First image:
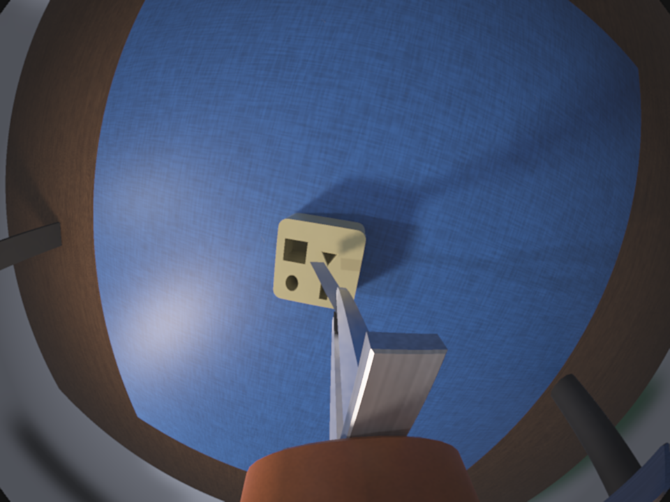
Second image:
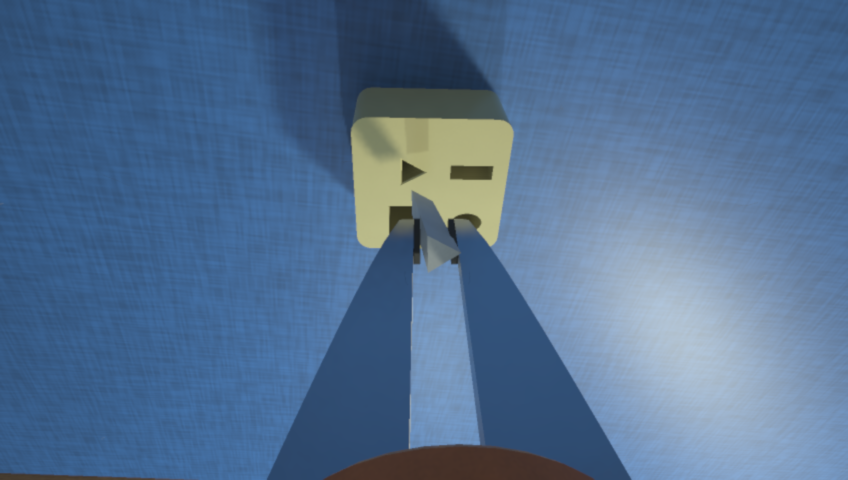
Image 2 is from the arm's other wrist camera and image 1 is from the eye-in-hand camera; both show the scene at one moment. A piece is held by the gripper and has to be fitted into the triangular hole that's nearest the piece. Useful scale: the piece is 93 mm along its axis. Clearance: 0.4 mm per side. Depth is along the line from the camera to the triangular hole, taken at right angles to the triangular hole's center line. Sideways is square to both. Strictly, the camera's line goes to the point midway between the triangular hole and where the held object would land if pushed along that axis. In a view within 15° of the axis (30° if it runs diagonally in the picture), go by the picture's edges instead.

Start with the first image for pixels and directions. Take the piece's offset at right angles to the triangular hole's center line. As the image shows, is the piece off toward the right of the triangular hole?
No
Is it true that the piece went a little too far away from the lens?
Yes
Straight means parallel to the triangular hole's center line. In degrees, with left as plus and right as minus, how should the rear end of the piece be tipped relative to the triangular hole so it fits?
+22°
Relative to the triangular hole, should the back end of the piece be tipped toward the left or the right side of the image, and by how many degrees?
Toward the left side, 22 degrees
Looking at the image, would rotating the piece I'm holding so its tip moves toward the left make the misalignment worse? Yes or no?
Yes
